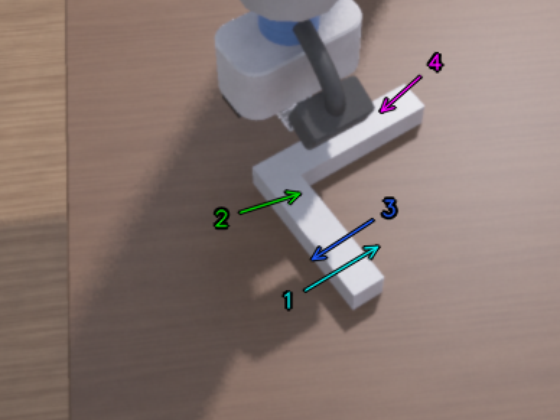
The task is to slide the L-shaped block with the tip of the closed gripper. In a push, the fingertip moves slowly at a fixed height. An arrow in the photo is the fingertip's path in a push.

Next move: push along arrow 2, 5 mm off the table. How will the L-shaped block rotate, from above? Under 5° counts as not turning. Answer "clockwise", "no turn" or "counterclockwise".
no turn
